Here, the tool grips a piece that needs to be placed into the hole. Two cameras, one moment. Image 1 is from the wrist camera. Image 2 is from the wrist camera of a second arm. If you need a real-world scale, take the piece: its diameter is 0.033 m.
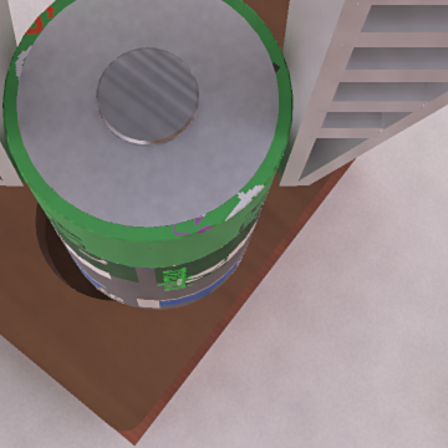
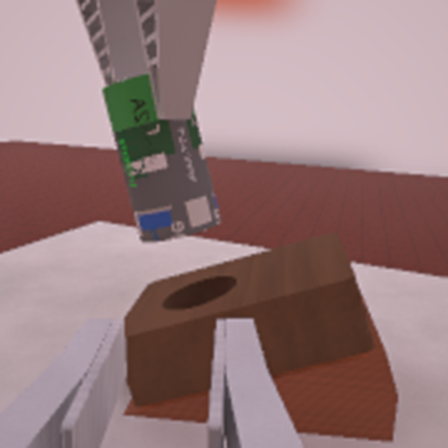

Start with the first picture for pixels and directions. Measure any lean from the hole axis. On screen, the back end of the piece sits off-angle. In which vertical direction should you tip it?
Down

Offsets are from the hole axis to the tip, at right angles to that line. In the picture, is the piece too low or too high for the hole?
It's too low in the picture.

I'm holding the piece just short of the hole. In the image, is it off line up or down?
down
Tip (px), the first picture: (158, 215)
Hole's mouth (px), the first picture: (116, 219)
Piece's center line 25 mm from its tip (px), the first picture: (154, 179)
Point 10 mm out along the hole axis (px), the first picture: (113, 212)
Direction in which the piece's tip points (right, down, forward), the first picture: [0.00, 0.29, 0.96]
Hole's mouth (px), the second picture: (199, 292)
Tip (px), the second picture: (181, 231)
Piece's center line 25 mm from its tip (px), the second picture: (166, 170)
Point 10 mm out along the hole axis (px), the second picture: (192, 270)
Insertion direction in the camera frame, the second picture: [0.29, 0.94, 0.16]
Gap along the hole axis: 2.93 cm
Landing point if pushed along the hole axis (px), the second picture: (203, 298)
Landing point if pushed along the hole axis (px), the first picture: (159, 234)

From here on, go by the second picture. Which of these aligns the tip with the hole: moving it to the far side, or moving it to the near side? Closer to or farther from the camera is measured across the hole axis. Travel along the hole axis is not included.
Far side

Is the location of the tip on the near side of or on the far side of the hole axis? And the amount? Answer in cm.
0.95 cm to the near side
